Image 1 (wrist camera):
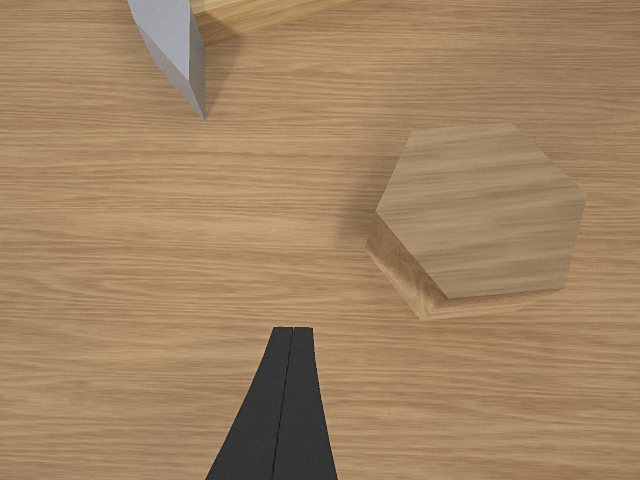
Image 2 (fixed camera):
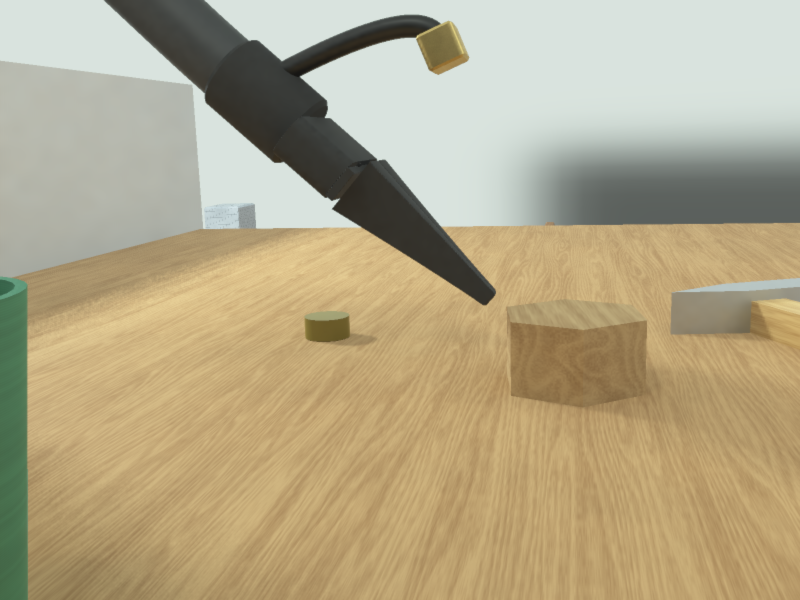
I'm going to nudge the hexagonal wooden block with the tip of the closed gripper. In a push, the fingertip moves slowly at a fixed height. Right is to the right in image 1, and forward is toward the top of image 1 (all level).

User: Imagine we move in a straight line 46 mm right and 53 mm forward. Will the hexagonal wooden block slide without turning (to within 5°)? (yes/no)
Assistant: no
